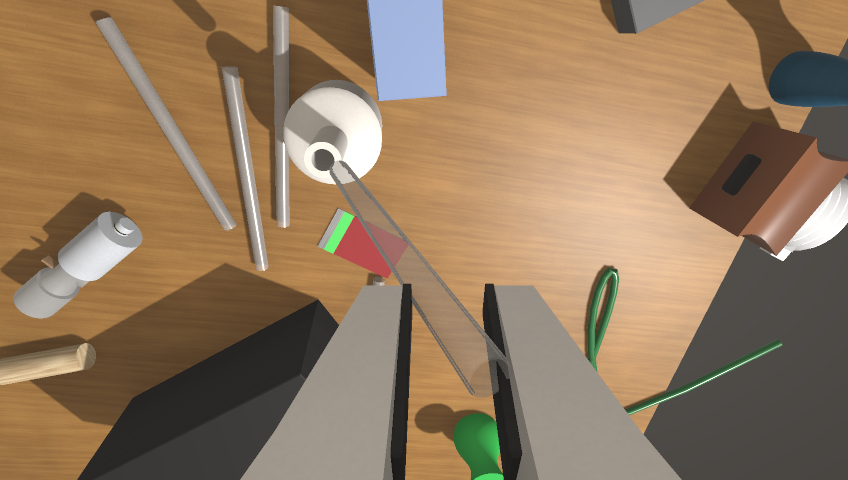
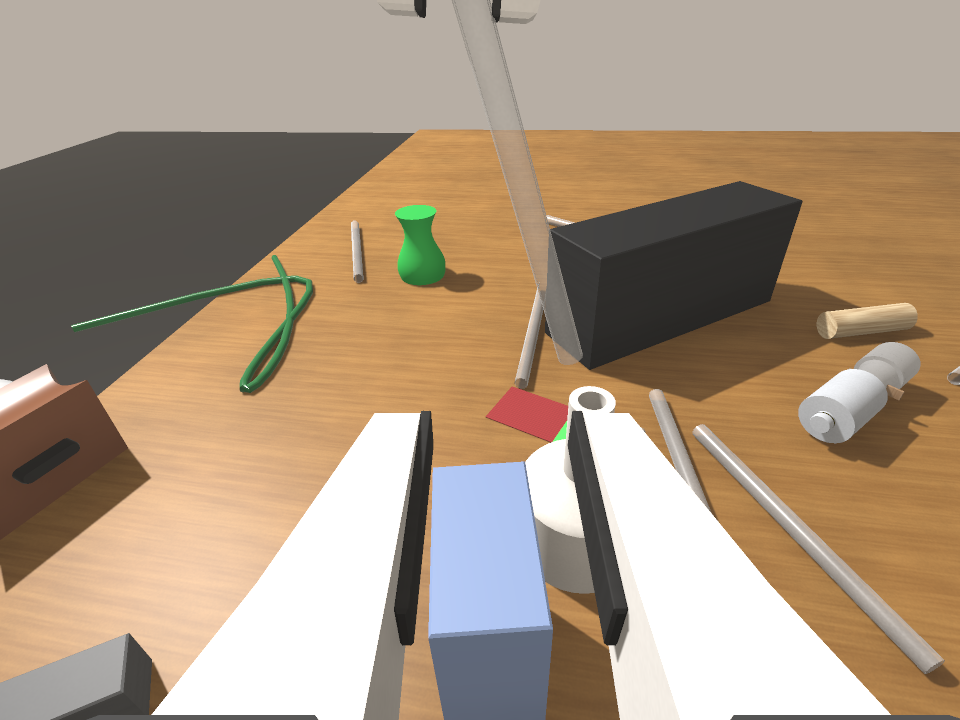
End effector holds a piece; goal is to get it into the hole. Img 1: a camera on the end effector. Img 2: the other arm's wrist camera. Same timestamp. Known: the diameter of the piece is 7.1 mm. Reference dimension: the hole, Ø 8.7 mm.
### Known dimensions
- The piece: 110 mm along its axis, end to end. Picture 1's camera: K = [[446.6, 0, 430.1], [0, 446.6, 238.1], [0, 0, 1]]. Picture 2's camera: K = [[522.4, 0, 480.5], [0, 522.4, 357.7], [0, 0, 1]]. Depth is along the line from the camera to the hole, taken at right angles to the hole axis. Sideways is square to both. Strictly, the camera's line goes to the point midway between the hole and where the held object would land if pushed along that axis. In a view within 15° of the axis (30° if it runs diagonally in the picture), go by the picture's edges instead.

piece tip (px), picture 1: [339, 170]
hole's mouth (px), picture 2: [592, 400]
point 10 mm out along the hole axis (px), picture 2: [595, 374]
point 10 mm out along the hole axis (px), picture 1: [319, 167]
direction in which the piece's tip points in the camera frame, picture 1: [-0.36, -0.39, 0.84]
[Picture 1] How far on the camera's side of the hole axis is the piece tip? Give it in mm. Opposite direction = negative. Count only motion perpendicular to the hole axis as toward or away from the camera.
+4.2
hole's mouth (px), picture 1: [322, 160]
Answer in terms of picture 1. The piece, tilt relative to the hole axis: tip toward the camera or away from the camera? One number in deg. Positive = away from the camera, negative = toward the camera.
+7
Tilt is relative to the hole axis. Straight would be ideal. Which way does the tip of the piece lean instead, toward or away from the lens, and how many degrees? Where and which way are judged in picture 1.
Away from the lens, 7°
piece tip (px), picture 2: [570, 357]
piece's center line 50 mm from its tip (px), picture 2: [524, 193]
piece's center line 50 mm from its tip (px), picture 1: [377, 222]
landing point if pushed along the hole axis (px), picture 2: [566, 403]
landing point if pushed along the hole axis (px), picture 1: [343, 157]
